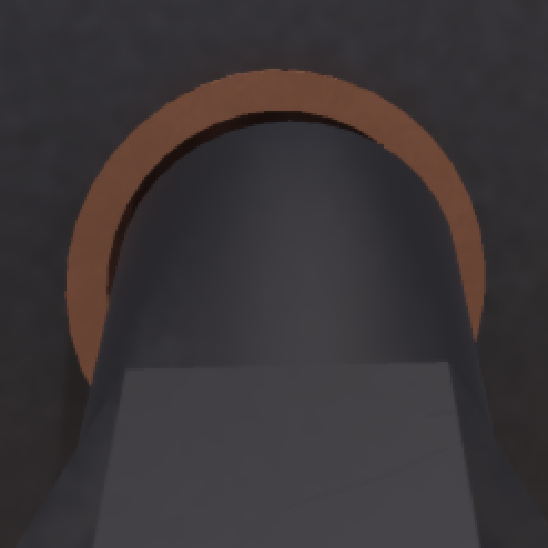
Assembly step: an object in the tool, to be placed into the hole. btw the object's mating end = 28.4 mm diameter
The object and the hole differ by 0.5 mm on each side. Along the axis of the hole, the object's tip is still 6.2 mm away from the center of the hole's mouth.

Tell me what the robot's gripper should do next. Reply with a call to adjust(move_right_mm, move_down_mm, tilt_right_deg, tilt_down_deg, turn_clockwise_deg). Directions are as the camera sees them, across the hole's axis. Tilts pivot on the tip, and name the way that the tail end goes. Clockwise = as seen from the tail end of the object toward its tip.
adjust(-0.8, 0.8, 1, -19, 0)
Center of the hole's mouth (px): [278, 280]
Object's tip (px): [289, 280]
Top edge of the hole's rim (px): [280, 110]
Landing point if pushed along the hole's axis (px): [287, 271]
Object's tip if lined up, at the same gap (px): [279, 290]
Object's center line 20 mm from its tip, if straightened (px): [294, 316]
